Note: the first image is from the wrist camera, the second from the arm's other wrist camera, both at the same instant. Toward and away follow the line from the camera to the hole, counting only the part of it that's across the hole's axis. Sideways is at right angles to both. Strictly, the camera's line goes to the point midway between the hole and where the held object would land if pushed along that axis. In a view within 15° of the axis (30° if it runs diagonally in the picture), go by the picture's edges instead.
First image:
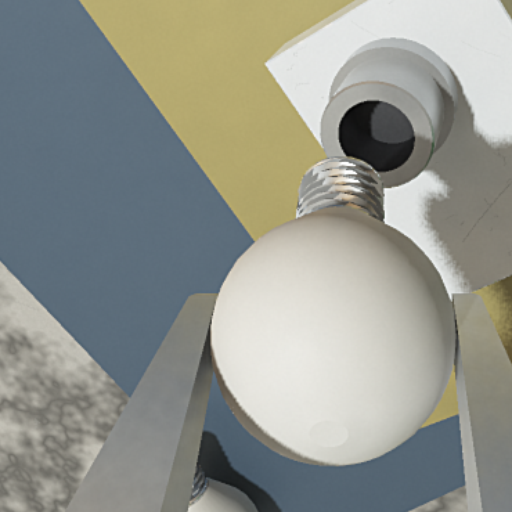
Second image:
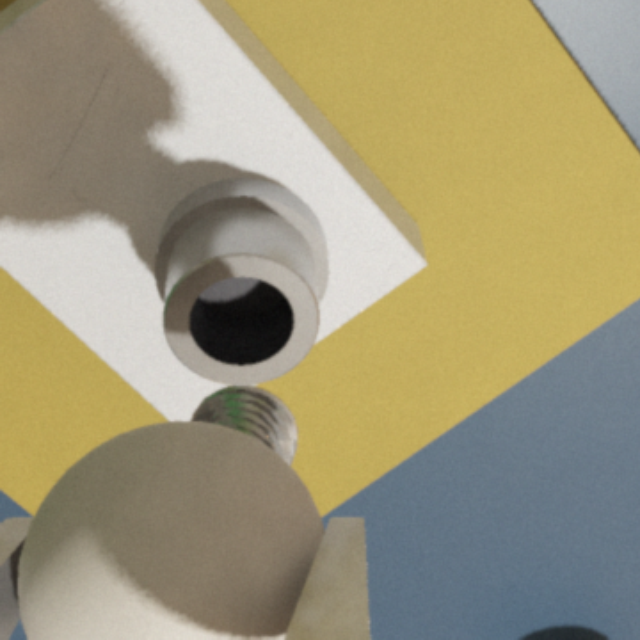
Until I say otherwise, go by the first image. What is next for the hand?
Tilt the grasped object's rear end 14 degrees left and 3 degrees towards the camera, pivoting on its leading end. Shift the grasped object 1.1 mm right and 1.1 mm away from the camera. Then guide it straight in.
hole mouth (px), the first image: (376, 136)
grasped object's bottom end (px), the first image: (341, 189)
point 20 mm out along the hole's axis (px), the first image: (352, 183)
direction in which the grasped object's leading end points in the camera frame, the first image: [0.00, -0.50, 0.87]
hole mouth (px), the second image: (242, 322)
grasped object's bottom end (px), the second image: (246, 430)
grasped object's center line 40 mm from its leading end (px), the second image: (156, 614)
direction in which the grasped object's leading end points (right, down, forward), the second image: [0.00, -0.31, 0.95]
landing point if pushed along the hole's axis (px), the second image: (247, 330)
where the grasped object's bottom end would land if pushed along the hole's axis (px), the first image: (373, 129)
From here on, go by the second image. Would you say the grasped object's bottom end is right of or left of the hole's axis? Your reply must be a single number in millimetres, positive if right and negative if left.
0.7
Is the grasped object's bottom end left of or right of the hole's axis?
right
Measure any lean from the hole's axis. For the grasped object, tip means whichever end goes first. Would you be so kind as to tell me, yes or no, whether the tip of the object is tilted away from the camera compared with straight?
Yes
